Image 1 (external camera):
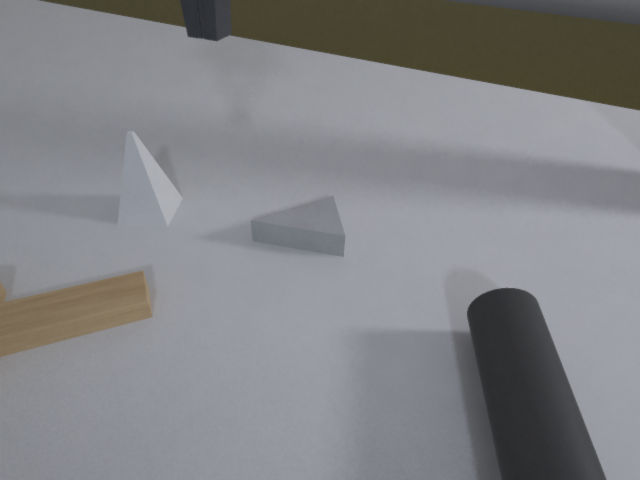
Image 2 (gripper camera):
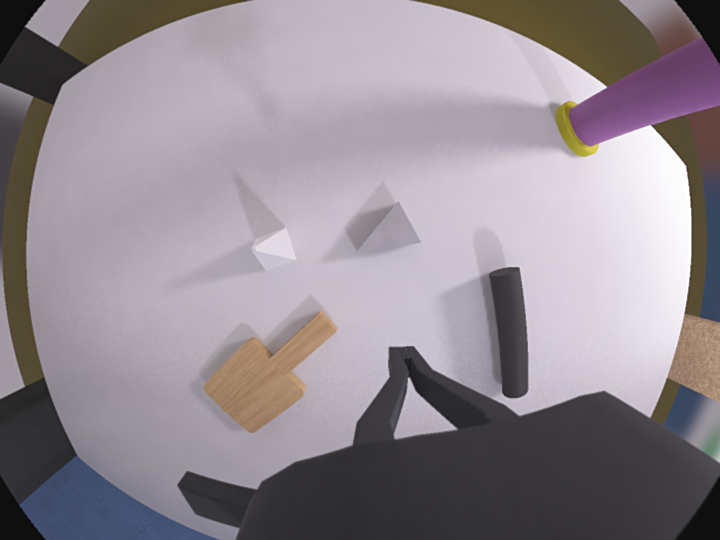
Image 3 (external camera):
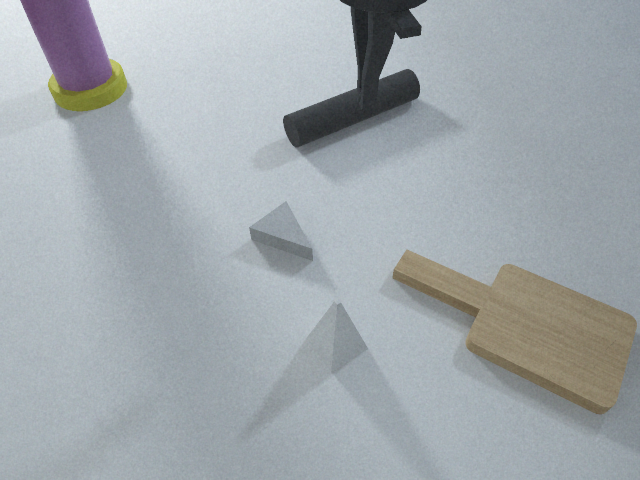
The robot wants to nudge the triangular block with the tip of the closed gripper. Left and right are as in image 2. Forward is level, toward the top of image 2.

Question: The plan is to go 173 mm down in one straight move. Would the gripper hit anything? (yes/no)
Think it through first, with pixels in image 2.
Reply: Path of the gripper's tip: [400, 355] to [374, 295]
Height above the table: 149 mm to -23 mm
After 150 mm, a finger hits the table at [377, 294].
Answer: yes
